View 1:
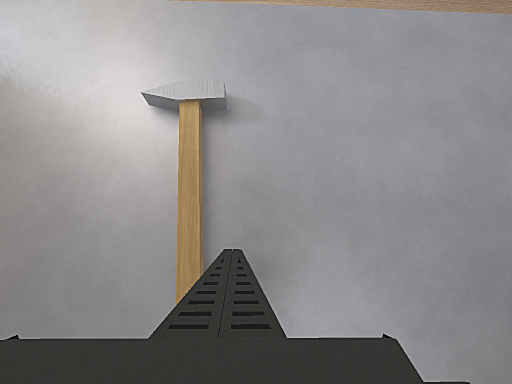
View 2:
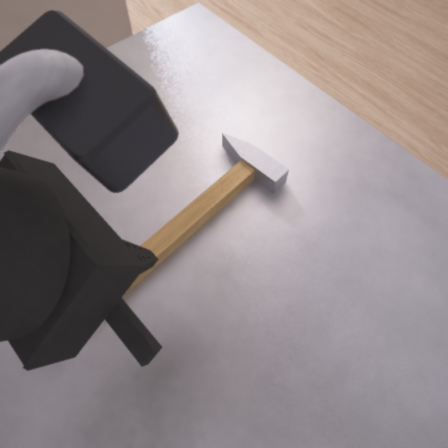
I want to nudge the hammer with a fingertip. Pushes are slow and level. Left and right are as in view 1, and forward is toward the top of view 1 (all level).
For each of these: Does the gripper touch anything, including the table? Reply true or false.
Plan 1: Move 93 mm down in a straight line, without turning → true
